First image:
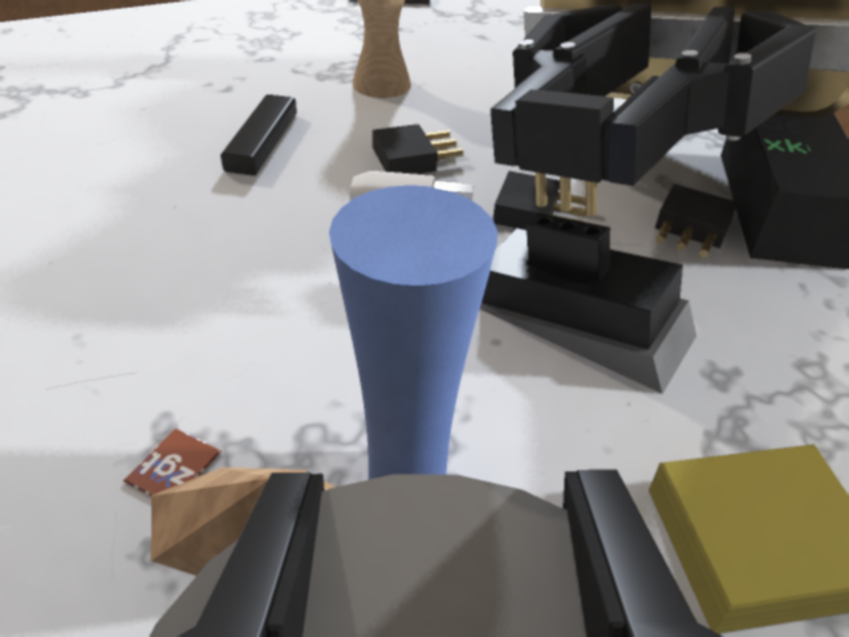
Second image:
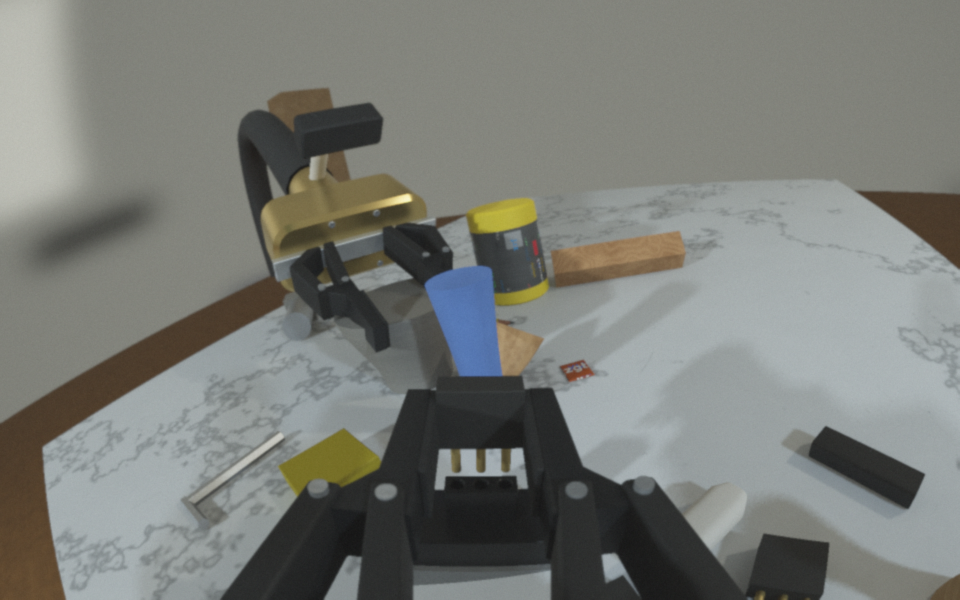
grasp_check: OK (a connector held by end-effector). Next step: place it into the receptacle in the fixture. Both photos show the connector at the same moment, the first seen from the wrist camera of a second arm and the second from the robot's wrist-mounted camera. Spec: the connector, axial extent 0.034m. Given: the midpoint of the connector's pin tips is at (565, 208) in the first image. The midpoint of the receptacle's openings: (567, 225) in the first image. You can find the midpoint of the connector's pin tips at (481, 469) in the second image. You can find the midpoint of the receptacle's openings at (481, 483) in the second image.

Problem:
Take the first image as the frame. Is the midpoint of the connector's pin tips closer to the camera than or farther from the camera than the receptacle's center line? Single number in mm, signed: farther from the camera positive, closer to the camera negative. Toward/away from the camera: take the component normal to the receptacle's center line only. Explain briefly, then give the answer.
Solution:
The first image: tip at (565, 208), receptacle at (567, 225)
The second image: tip at (481, 469), receptacle at (481, 483)
Let g be the gap along the axis, d the offset away from the first image's camera, and s the offset to the right in the first image
s ≈ -0.3 mm
In the first image it looks 4.9 mm out along the axis: 0.87 g + 0.5 d = 4.9
In the second image it looks 4.6 mm out along the axis: 0.71 g - 0.63 d - 0.31 s = 4.6
Solving: g = 5.9 mm, d = -0.5 mm
So: -0.5
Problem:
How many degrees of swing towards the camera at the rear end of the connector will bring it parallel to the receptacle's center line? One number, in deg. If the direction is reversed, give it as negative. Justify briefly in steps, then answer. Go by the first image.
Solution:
Tip at (565, 208)
30 mm back along its center line: (563, 111)
If it were straight, that would be at (563, 111)
The difference has a component of 0.0 px closer to the camera
At about 1.39 px/mm, that's 0.0 / 1.39 = 0.0 mm
Its rear end leans asin(0.0 / 30) = 0° that way
So: 0
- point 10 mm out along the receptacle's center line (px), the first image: (566, 195)
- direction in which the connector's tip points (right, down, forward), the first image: [0.12, 0.80, 0.58]
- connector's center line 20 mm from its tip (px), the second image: (480, 421)
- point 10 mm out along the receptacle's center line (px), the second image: (480, 462)
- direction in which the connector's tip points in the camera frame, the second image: [0.01, 0.94, 0.34]
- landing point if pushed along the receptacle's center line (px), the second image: (481, 482)
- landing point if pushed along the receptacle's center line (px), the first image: (566, 226)
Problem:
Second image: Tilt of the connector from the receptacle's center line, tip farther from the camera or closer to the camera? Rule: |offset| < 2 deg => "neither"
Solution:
neither
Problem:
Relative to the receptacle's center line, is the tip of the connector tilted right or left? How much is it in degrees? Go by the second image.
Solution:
0 deg
